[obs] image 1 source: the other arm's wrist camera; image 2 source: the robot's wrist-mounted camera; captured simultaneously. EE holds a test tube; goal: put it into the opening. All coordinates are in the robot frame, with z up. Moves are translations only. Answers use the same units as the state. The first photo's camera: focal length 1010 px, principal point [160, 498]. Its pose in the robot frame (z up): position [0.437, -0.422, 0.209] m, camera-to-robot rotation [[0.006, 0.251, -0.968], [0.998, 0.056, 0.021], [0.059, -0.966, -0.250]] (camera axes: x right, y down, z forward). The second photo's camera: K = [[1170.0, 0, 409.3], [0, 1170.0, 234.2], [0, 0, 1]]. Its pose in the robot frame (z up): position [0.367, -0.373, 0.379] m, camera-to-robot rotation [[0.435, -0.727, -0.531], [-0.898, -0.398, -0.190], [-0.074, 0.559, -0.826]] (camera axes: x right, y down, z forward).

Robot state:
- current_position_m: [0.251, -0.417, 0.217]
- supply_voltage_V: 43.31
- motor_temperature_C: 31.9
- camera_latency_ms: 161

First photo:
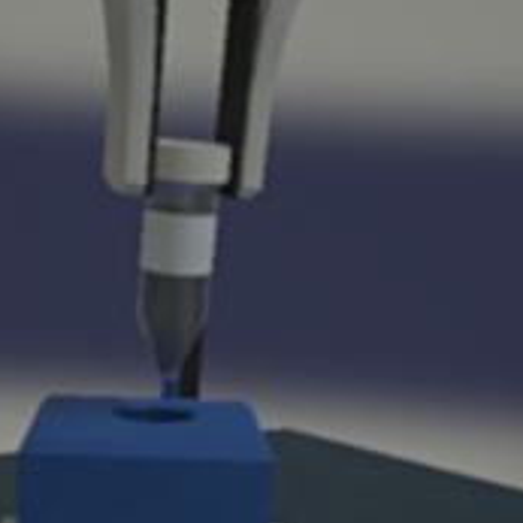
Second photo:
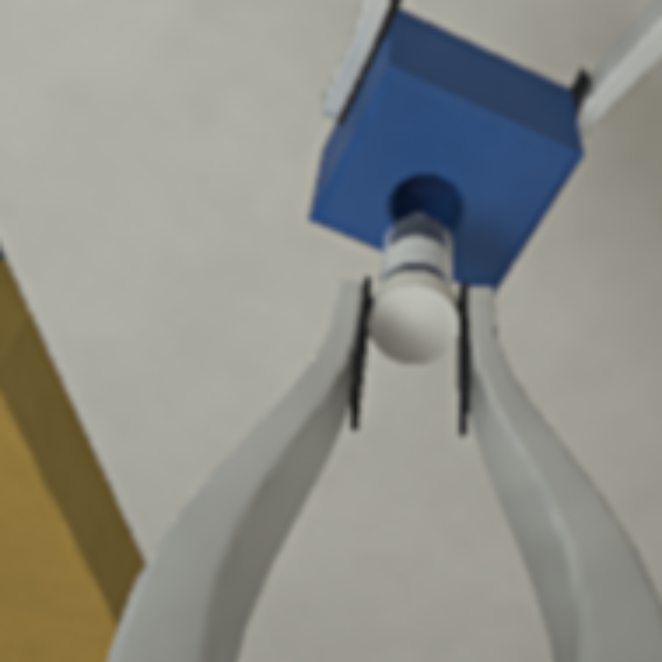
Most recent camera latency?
161 ms
